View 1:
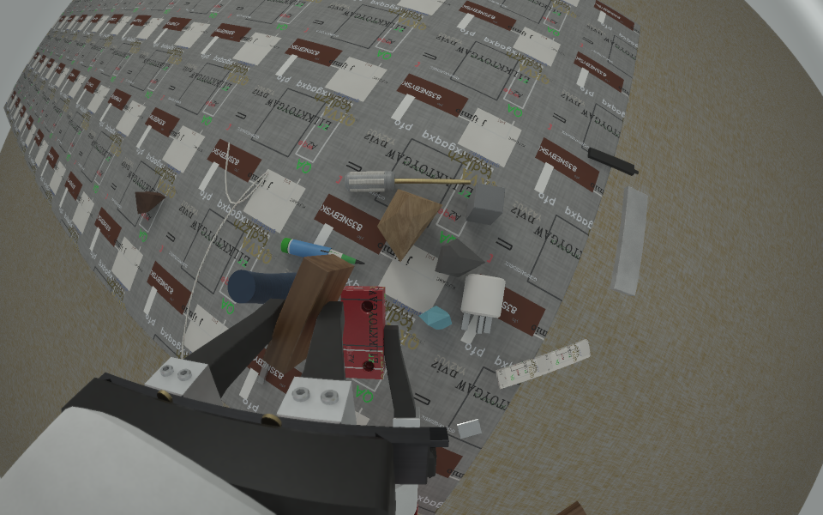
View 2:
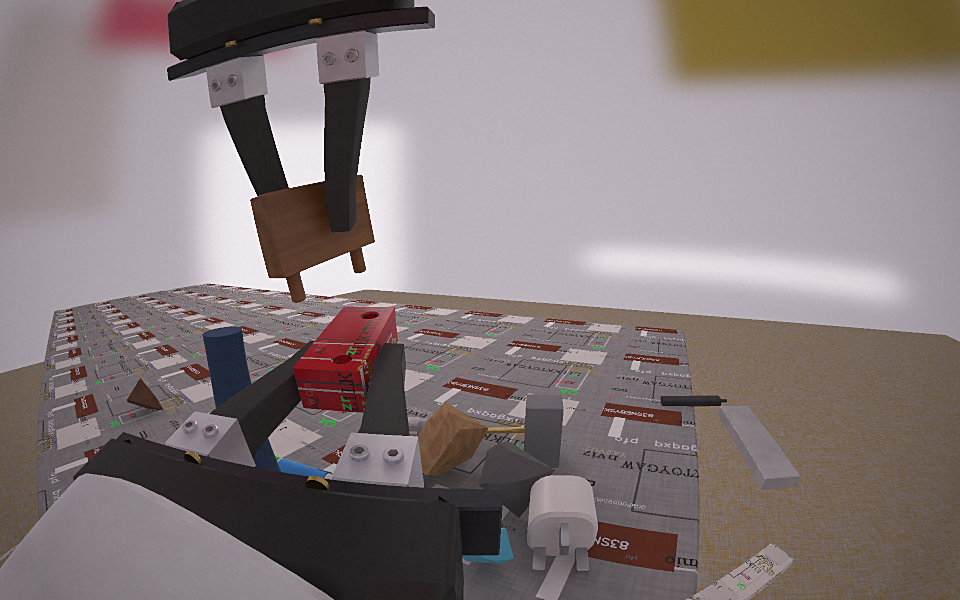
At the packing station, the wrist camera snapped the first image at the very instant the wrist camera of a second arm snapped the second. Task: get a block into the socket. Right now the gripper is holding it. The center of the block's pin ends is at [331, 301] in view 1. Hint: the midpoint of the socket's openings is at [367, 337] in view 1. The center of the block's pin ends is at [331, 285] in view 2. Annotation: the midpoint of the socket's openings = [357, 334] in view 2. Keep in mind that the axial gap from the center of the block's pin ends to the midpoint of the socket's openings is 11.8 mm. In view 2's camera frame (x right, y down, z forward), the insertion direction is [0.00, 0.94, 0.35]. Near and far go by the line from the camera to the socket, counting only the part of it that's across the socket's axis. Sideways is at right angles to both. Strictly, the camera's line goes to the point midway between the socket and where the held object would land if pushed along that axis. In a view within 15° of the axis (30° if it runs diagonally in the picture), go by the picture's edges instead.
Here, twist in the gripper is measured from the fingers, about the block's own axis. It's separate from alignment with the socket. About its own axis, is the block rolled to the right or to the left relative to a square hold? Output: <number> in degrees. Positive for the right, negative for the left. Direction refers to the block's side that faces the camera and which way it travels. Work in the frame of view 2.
-27
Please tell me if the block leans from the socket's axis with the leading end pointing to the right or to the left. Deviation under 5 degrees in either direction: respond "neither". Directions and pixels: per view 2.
right
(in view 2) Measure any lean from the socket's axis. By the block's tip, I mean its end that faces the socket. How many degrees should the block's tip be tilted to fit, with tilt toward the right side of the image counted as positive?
-7°
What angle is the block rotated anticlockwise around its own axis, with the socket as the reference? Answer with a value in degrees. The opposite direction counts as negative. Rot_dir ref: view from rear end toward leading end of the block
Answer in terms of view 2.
-27
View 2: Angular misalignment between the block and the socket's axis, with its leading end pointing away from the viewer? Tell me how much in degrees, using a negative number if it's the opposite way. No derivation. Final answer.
-4
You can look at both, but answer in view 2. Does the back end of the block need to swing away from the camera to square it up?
No
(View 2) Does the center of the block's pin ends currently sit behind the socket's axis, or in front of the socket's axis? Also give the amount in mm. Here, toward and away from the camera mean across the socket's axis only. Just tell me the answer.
28.1 mm behind
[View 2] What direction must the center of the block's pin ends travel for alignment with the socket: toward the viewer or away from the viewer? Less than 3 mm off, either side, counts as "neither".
toward
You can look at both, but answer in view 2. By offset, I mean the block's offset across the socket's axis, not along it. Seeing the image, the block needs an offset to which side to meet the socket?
The right
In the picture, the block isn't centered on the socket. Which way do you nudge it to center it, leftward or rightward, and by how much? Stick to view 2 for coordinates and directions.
Rightward, 7.5 mm
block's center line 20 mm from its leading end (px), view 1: [316, 308]
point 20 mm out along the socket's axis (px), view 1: [362, 349]
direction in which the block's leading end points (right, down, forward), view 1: [0.15, -0.04, 0.99]
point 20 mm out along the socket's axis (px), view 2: [350, 283]
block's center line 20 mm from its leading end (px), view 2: [321, 240]
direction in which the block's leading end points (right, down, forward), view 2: [0.14, 0.93, 0.33]
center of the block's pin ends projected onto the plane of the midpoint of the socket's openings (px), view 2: [335, 310]
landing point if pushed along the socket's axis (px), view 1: [336, 297]
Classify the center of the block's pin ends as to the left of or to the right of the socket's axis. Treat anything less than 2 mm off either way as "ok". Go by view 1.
left
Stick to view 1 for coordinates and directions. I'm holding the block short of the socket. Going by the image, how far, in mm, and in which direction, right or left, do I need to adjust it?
17.3 mm, right
